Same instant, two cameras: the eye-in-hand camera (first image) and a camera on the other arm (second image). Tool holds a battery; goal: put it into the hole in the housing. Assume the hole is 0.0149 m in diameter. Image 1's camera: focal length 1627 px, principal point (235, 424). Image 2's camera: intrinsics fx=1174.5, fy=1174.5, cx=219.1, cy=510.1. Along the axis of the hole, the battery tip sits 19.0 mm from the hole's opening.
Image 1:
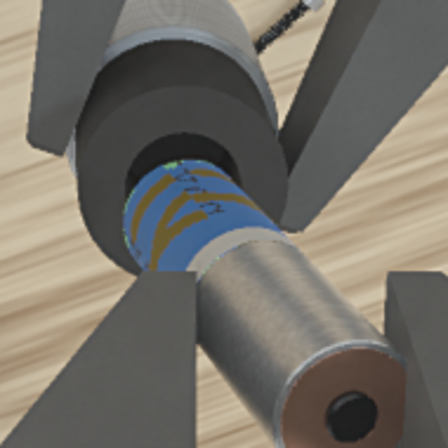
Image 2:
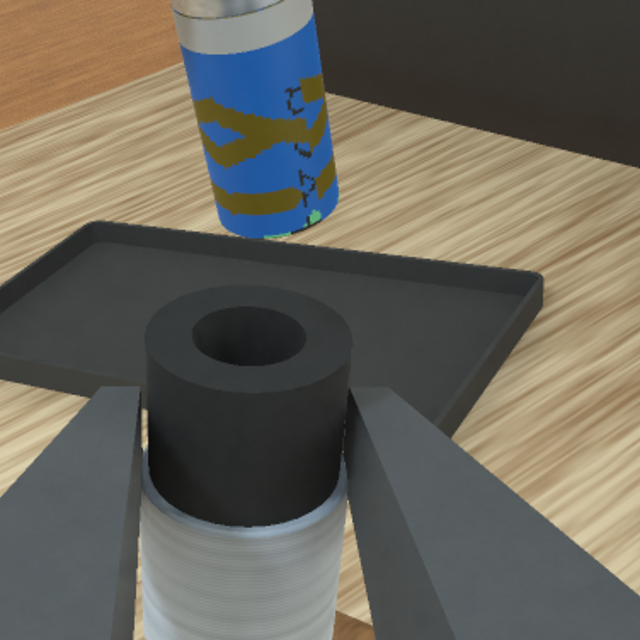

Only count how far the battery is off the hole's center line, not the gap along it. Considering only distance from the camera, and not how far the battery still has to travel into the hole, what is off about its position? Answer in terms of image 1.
It is too close to the camera

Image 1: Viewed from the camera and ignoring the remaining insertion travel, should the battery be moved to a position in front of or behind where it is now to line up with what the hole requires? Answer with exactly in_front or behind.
behind

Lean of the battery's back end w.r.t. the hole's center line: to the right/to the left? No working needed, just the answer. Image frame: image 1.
Right

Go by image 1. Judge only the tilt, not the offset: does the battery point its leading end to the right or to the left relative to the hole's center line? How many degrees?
Left, 13 deg

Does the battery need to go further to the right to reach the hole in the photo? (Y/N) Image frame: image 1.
Y

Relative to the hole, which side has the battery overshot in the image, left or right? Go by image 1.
Left

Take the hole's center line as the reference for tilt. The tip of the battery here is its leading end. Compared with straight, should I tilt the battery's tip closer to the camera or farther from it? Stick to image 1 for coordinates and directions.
Farther from the camera.
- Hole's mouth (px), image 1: (183, 189)
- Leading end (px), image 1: (181, 217)
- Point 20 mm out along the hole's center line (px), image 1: (196, 250)
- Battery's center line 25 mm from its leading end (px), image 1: (254, 303)
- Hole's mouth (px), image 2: (248, 335)
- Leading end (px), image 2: (278, 207)
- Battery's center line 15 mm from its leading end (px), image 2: (256, 85)
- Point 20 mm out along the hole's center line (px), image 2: (254, 188)
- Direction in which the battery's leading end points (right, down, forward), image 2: [0.20, 0.70, 0.69]
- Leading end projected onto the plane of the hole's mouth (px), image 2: (271, 346)
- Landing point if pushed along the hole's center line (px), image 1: (170, 161)
